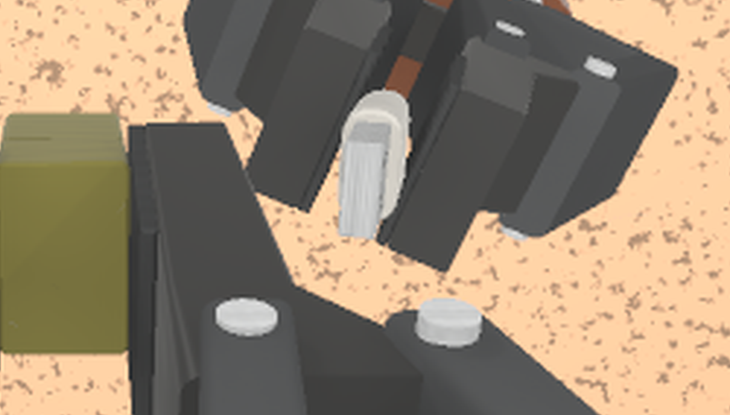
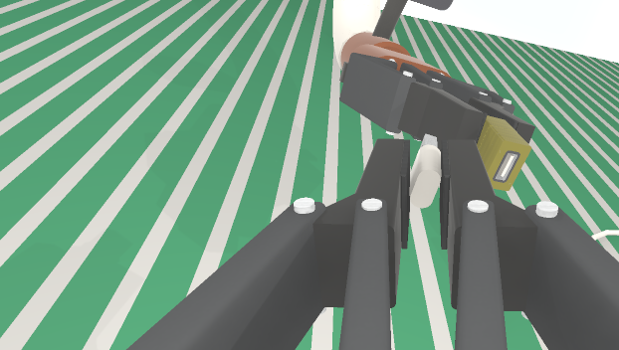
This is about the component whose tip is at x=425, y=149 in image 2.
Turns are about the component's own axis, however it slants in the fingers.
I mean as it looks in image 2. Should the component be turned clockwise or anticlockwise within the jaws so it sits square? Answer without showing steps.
Anticlockwise
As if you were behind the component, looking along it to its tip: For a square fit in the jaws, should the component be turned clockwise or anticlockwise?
Anticlockwise
